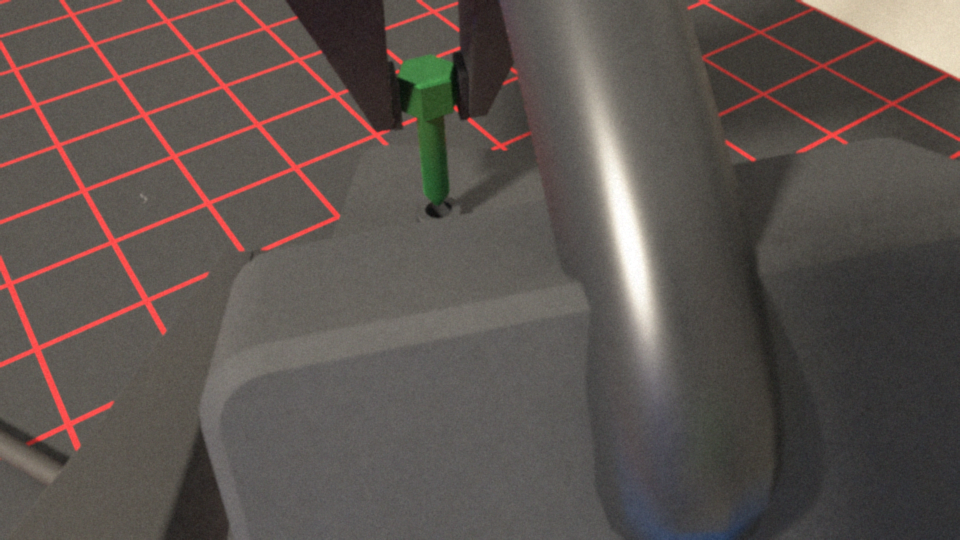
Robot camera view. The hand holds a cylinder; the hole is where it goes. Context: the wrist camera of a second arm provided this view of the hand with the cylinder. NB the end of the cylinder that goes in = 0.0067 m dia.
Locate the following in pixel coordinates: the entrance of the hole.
[438, 209]

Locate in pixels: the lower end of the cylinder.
[437, 203]

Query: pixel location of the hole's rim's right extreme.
[452, 208]

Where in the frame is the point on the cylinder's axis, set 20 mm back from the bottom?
[432, 140]

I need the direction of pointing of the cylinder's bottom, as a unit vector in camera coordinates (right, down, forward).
[0.04, 0.72, 0.70]

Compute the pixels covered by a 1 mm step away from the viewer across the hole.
2.5

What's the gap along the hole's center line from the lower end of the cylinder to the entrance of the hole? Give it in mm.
2.1 mm

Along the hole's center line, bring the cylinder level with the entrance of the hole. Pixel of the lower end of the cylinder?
[438, 209]

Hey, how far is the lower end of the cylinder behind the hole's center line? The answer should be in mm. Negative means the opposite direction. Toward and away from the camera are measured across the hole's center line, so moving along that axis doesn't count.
0.0

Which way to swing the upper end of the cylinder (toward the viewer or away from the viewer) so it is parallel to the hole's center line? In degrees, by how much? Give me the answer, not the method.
0.1° toward
